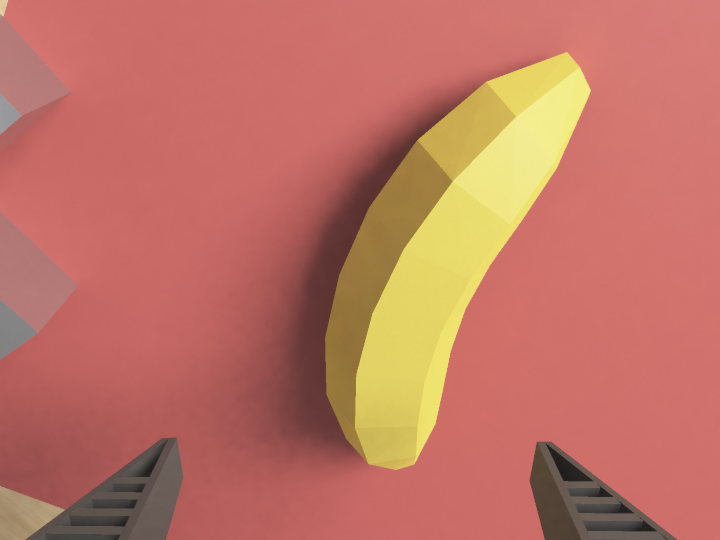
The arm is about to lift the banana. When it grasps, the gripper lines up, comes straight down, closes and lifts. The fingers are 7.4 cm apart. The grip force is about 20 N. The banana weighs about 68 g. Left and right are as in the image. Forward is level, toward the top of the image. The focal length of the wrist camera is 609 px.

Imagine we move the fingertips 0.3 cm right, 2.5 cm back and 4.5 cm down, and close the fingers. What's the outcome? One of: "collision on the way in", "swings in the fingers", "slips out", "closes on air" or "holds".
holds
